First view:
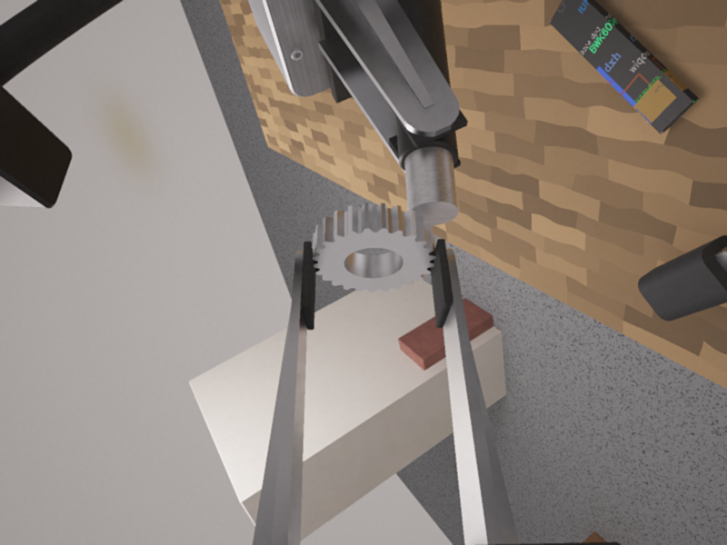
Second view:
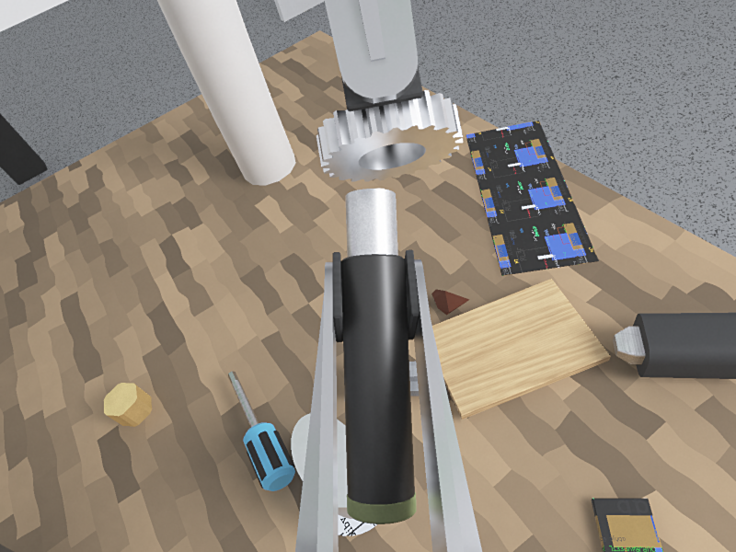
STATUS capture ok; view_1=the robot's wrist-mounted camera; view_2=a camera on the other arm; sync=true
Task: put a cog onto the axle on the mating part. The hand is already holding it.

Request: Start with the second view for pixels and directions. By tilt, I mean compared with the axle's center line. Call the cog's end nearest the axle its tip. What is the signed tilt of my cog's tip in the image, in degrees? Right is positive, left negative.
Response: 8°
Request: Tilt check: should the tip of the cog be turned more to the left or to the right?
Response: left
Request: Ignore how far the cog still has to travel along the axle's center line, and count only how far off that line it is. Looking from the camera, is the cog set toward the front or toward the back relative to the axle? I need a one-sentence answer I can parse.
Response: It is set toward the front.
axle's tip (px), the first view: [433, 214]
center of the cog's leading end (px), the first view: [373, 240]
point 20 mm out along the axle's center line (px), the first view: [438, 280]
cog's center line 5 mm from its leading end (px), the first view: [373, 254]
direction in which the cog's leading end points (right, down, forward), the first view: [-0.01, -0.87, 0.50]
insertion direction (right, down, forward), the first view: [-0.02, -0.92, 0.38]
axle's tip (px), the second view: [370, 196]
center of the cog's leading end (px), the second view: [391, 157]
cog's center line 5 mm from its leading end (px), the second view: [388, 137]
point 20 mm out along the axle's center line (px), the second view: [368, 127]
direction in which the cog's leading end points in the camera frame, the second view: [0.17, 0.98, -0.12]
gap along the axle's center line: 5 mm
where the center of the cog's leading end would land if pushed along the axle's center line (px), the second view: [392, 175]
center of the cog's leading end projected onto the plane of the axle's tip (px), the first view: [372, 225]
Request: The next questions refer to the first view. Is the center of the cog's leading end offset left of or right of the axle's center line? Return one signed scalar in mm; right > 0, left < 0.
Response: -17
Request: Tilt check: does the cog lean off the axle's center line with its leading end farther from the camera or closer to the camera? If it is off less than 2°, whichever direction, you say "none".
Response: farther
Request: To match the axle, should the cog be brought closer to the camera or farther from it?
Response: Closer
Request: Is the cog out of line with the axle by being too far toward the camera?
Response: No
